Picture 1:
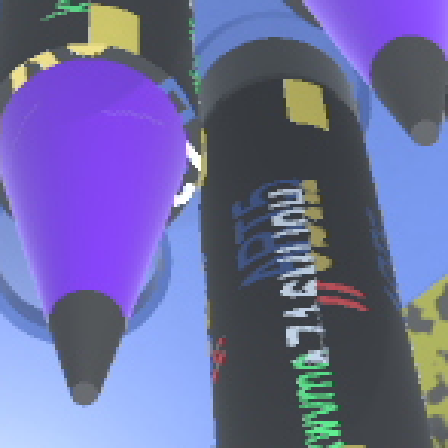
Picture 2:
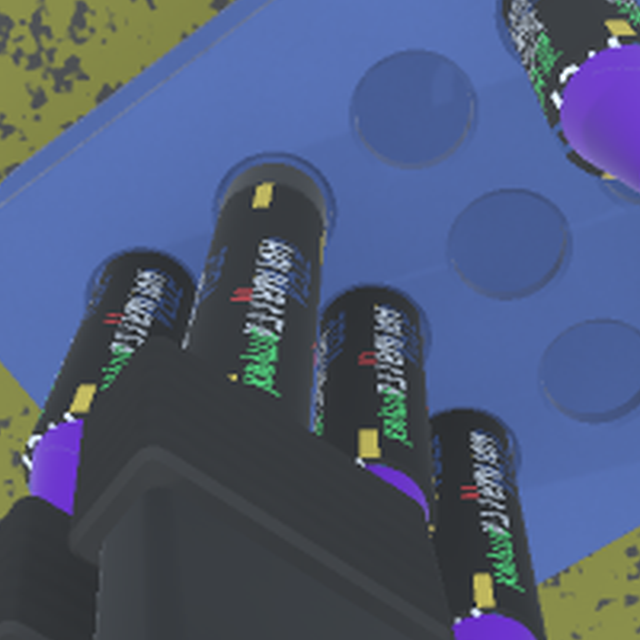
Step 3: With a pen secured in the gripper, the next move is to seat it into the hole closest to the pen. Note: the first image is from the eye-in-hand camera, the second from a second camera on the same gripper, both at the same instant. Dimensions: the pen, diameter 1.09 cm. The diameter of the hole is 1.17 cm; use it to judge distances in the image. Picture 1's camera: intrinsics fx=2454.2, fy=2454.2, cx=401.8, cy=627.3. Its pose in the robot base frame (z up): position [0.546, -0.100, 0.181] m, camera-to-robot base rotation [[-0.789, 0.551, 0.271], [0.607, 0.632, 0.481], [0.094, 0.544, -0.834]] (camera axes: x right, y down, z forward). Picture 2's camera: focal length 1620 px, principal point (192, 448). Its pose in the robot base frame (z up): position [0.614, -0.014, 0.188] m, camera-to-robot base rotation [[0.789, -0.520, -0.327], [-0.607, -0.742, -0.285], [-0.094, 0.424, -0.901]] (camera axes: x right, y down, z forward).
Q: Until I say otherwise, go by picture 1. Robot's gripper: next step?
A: It's lined up and straight, so guide it straight in.
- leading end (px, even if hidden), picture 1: (273, 111)
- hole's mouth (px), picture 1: (273, 106)
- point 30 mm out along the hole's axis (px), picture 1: (300, 302)
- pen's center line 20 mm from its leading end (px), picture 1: (292, 232)
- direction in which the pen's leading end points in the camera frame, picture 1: [-0.10, -0.54, 0.84]
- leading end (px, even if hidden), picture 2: (274, 211)
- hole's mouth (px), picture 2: (274, 213)
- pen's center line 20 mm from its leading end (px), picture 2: (262, 275)
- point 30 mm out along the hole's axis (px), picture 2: (257, 313)
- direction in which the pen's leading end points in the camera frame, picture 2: [0.10, -0.43, 0.90]
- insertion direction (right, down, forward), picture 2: [0.09, -0.42, 0.90]
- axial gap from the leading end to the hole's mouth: 0.2 mm
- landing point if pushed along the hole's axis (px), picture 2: (274, 210)
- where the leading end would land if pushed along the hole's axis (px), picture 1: (273, 110)
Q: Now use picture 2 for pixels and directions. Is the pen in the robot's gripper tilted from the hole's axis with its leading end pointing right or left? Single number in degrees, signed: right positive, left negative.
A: 0
